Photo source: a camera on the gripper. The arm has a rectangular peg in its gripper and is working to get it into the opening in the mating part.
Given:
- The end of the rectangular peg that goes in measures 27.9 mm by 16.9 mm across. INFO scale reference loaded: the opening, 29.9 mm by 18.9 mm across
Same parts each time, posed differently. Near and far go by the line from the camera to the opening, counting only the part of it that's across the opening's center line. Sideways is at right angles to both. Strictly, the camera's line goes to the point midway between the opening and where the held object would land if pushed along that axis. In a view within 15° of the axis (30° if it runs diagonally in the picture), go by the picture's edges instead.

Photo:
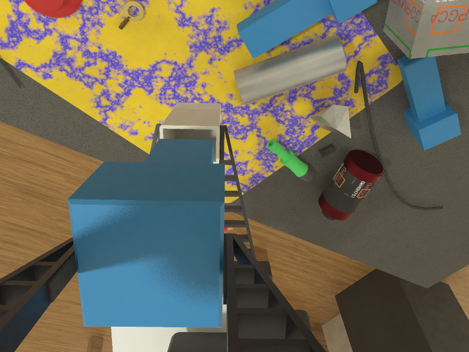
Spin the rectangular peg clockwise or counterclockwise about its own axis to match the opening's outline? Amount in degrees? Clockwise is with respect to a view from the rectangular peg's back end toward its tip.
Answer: 0.0°

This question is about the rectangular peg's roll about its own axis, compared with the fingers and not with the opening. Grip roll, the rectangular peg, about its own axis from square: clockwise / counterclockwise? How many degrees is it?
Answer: 0.0°
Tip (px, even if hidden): [186, 154]
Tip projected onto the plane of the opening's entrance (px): [189, 145]
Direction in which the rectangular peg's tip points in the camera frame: [-0.01, -0.34, 0.94]
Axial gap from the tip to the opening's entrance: 17.9 mm

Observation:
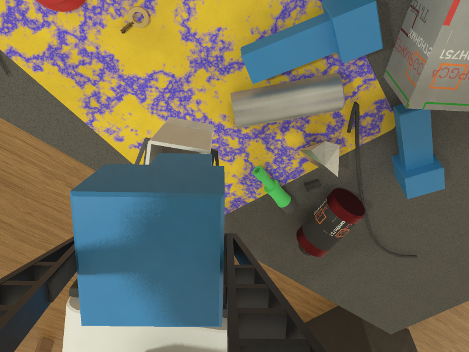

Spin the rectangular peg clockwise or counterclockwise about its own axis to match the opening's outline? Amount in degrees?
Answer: Clockwise, 8.7°

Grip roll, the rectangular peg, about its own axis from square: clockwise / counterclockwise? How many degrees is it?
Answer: 0.0°
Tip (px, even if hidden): [185, 168]
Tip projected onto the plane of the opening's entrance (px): [186, 166]
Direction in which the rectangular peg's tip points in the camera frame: [-0.02, -0.25, 0.97]
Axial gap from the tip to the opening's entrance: 3.9 mm

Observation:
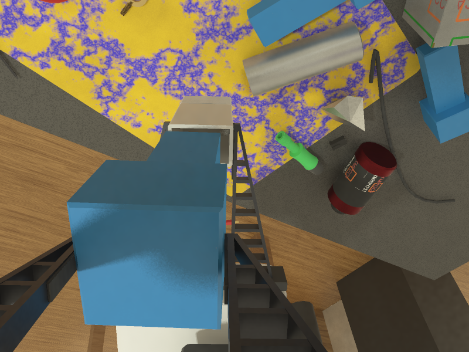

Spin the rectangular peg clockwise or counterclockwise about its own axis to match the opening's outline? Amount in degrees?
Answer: 0.0°

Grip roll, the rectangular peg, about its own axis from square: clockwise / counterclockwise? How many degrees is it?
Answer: 0.0°
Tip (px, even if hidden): [193, 147]
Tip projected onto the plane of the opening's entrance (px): [193, 146]
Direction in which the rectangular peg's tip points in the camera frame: [0.02, -0.38, 0.92]
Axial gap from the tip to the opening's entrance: 0.7 mm

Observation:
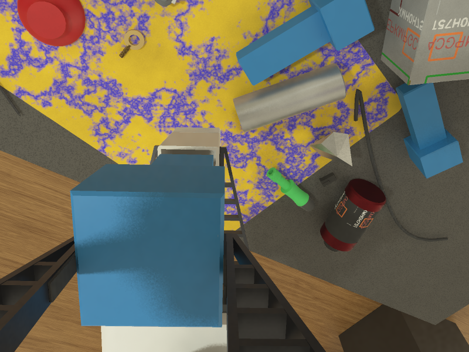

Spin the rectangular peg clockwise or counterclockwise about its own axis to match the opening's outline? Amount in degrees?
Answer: 0.0°

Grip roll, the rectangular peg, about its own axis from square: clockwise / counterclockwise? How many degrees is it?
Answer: 0.0°
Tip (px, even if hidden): [187, 169]
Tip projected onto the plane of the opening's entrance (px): [188, 166]
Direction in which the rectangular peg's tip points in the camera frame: [-0.02, -0.25, 0.97]

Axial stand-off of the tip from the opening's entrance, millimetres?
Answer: Unclear when looking along the axis: probably 0 to 19 mm. A side view would help.

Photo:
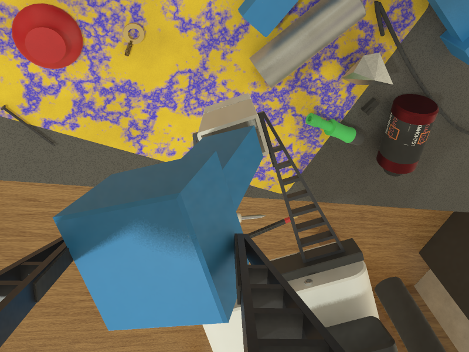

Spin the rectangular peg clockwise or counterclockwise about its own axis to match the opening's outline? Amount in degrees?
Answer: Counterclockwise, 0.6°

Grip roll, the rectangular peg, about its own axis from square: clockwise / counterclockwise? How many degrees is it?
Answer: Counterclockwise, 19.0°
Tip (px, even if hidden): [233, 146]
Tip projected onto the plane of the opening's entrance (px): [233, 143]
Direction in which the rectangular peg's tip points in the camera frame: [0.24, -0.38, 0.89]

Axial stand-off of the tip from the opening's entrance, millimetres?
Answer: Unclear when looking along the axis: probably 0 to 16 mm. A side view would help.

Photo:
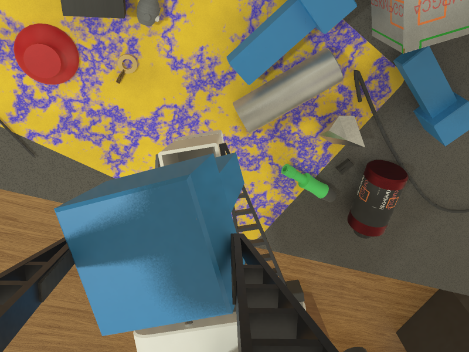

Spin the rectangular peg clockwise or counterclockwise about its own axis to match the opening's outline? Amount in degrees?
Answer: Clockwise, 6.3°

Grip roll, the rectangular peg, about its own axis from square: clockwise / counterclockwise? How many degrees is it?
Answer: Counterclockwise, 17.2°
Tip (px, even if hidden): [215, 173]
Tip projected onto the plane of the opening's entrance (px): [216, 169]
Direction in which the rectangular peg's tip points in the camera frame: [0.14, -0.23, 0.96]

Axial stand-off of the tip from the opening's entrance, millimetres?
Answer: Unclear when looking along the axis: probably 0 to 22 mm. A side view would help.

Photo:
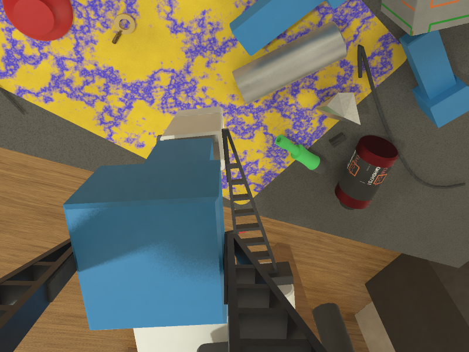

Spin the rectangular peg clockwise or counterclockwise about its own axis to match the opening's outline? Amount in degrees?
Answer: Counterclockwise, 2.7°

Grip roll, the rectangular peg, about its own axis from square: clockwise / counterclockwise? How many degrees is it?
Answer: Counterclockwise, 4.3°
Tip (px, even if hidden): [186, 154]
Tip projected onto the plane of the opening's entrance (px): [188, 148]
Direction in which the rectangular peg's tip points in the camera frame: [-0.01, -0.34, 0.94]
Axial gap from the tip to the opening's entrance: 11.7 mm

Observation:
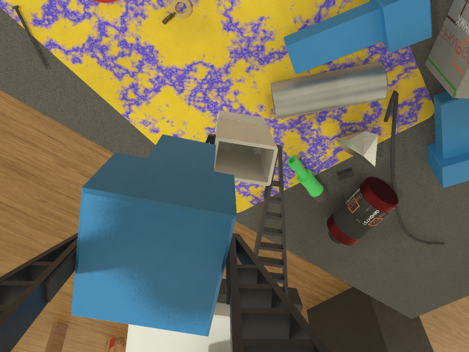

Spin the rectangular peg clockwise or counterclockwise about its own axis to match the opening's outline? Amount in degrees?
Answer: Counterclockwise, 2.3°

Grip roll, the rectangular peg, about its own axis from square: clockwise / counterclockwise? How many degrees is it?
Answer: Clockwise, 10.3°
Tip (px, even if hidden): [186, 154]
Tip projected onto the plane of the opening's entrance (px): [187, 152]
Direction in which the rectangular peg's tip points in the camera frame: [-0.01, -0.34, 0.94]
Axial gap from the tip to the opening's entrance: 2.9 mm
